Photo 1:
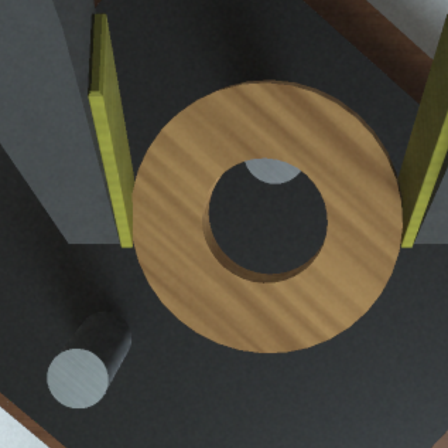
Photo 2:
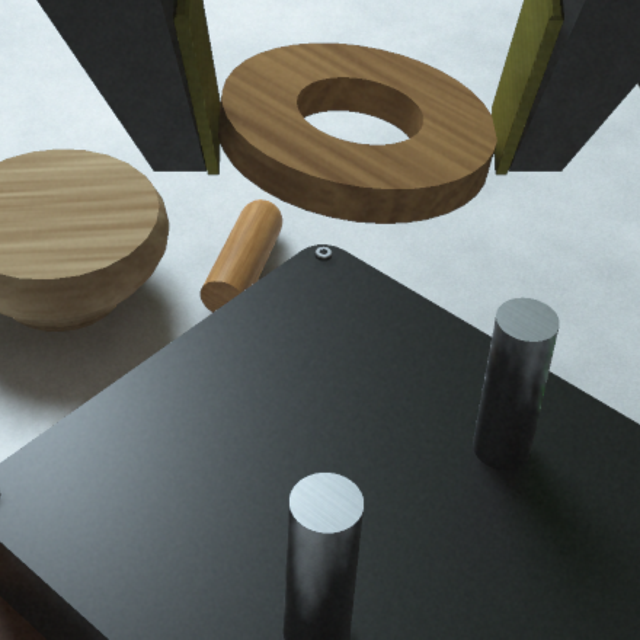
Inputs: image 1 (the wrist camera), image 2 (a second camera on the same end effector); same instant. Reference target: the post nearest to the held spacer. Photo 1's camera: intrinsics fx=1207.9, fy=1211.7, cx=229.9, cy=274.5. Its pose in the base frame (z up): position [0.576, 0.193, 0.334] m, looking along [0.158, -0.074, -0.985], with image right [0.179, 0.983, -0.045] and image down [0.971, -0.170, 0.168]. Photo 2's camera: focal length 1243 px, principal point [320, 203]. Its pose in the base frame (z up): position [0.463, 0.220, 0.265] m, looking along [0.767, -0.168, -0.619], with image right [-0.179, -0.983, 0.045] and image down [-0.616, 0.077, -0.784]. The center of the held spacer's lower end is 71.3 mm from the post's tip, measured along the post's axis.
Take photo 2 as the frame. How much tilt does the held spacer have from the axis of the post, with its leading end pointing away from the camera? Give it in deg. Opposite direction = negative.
-4
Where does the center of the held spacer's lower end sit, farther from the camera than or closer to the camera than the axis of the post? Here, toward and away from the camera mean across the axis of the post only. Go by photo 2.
Farther
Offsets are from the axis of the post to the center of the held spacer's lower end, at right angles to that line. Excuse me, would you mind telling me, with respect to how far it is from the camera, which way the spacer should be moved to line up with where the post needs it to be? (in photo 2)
Nearer the camera
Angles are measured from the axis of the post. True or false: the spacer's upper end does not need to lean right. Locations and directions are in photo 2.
true
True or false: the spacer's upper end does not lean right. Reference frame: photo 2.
false
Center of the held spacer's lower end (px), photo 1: [269, 214]
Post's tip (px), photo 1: [275, 151]
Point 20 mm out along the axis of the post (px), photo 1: [274, 159]
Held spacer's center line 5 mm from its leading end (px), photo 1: [264, 220]
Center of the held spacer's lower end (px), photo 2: [353, 144]
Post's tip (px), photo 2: [326, 502]
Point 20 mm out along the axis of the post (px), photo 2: [332, 421]
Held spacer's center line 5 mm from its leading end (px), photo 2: [359, 112]
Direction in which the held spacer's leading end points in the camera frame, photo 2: [-0.15, 0.81, 0.56]
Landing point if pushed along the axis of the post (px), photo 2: [327, 484]
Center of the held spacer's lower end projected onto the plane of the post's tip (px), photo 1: [273, 171]
